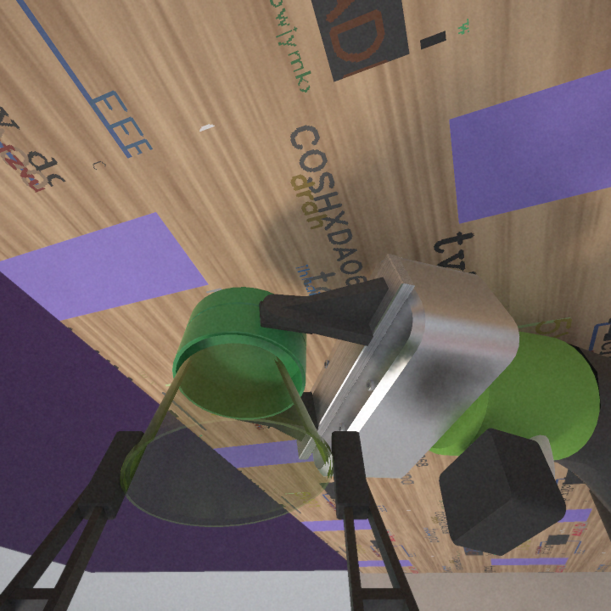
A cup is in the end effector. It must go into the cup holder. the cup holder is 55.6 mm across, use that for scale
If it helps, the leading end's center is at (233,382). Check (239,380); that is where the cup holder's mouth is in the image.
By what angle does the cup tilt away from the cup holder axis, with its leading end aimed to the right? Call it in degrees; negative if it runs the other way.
-8.0
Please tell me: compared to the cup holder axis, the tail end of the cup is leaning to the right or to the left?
Right
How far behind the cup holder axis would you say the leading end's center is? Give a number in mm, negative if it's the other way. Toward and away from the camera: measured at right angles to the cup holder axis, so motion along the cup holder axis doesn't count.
-9.2
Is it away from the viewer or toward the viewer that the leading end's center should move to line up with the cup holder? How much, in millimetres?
9.2 mm away
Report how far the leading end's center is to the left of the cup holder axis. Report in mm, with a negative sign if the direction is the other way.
2.3
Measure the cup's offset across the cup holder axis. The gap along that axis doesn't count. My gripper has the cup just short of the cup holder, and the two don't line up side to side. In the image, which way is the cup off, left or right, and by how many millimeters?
Left, 2.3 mm
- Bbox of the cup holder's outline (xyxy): [176, 335, 302, 417]
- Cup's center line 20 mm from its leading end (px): (232,424)
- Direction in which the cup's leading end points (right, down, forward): [-0.13, -0.63, 0.77]
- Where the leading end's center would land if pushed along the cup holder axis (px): (236,365)
